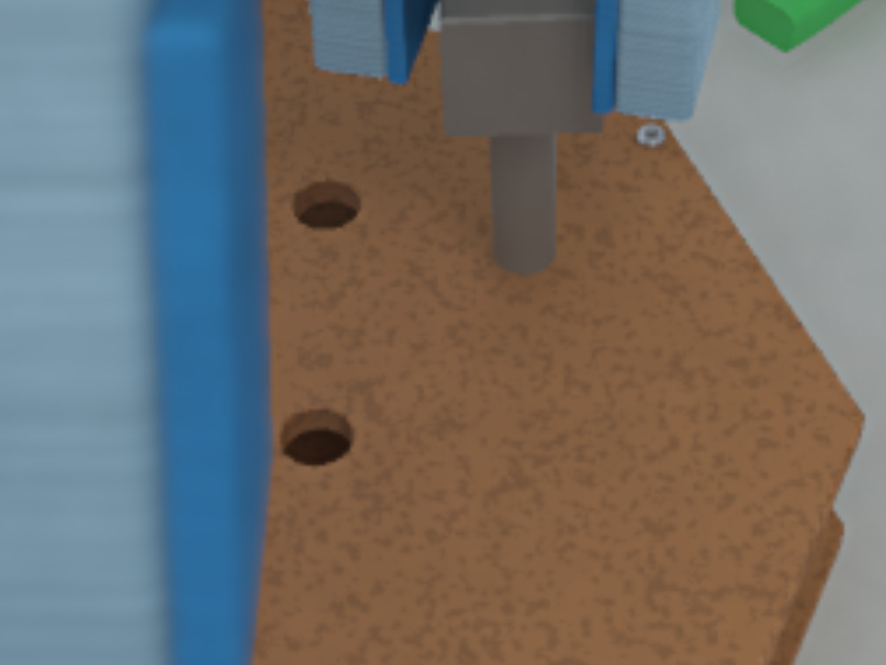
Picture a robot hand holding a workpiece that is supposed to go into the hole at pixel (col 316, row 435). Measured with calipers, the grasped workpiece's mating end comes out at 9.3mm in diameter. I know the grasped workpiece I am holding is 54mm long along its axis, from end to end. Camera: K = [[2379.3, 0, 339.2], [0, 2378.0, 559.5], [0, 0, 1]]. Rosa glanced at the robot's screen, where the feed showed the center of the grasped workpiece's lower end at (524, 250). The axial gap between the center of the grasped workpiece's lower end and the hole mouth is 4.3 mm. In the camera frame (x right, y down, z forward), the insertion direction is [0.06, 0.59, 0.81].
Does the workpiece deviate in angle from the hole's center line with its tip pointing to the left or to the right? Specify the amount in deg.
Right, 1 degree
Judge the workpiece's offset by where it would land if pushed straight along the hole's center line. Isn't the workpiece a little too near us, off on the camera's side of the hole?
No
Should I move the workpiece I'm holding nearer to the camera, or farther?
I should move it nearer.
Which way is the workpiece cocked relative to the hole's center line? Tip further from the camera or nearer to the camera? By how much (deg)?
Further, 2 degrees
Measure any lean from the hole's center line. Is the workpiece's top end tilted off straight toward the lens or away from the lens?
Toward the lens, 2 degrees.
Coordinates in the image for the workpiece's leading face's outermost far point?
(522, 225)
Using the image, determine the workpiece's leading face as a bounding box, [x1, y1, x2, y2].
[492, 225, 556, 274]
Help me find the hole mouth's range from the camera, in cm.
33.0 cm
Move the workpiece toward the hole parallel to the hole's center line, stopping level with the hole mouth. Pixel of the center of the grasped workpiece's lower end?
(524, 270)
